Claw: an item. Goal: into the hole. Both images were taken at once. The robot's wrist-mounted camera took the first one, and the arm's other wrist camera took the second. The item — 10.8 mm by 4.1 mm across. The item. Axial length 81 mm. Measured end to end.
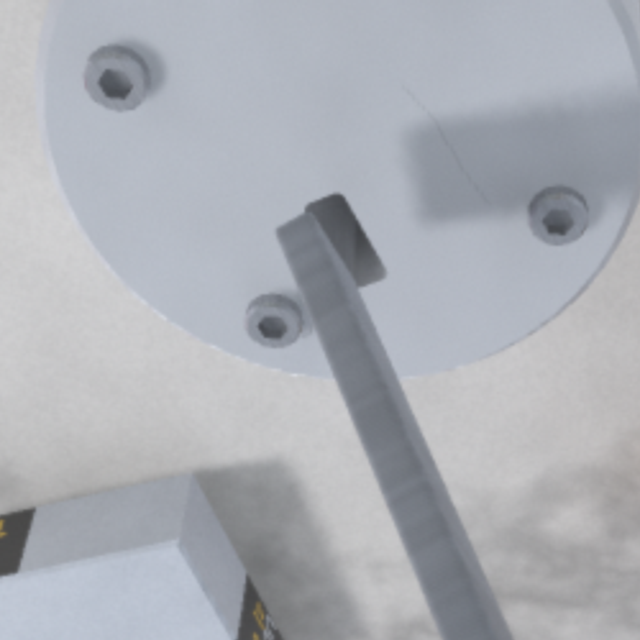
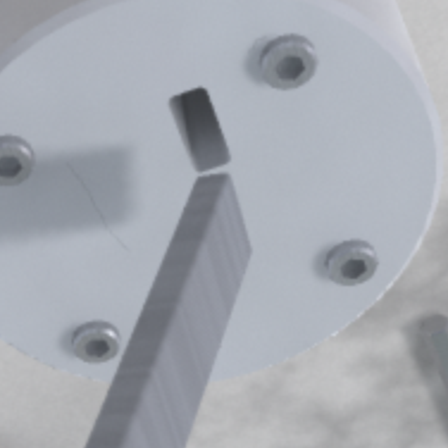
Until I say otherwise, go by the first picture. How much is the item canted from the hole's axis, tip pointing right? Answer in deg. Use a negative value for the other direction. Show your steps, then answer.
Tip at (315,257)
30 mm back along its center line: (406,470)
If it were straight, that would be at (289,460)
The difference has a component of 118.0 px right
At about 11.73 px/mm, that's 118.0 / 11.73 = 10.1 mm
Its back end leans asin(10.1 / 30) = 20° that way, so its tip points left
Answer: -20
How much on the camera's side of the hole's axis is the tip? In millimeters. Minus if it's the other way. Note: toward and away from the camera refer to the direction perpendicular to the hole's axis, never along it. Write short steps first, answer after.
The first picture: tip at (315,257), hole at (346,242)
The second picture: tip at (224,216), hole at (200,130)
Let g be the gap along the axis, d the offset away from the first picture's camera, and s the offset to the right in the first picture
s ≈ -2.9 mm
In the first picture it looks 1.8 mm out along the axis: 0.56 g + 0.83 d + 0.01 s = 1.8
In the second picture it looks 9.8 mm out along the axis: 0.59 g - 0.73 d - 0.35 s = 9.8
Solving: g = 9.6 mm, d = -4.3 mm
Answer: 4.3
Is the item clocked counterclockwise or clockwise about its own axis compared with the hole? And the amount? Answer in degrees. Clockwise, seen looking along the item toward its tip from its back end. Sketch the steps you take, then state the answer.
Across its tip, its midline runs from (297,267) to (333,247)
Matched to the hole, that would run from (297,268) to (333,247)
So it's rolled about 1° clockwise
Answer: Clockwise, 1°
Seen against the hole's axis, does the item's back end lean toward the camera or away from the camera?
Away
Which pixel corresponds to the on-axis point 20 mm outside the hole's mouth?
(333,361)
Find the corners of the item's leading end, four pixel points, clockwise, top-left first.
(272,230), (309,209), (356,283), (321,303)
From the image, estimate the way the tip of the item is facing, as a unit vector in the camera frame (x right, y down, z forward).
[-0.33, -0.74, 0.59]
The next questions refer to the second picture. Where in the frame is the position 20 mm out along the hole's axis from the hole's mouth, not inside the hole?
(222,243)
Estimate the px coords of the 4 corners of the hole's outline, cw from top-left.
(165,98), (205,84), (233,161), (195,174)
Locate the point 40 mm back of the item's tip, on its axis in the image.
(139,440)
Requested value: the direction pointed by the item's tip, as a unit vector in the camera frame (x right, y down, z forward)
[0.33, -0.62, 0.72]
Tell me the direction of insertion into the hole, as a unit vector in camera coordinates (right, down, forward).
[0.00, -0.72, 0.69]
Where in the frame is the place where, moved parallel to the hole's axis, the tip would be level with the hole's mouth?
(213,164)
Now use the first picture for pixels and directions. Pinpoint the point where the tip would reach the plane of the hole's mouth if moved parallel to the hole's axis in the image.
(322,202)
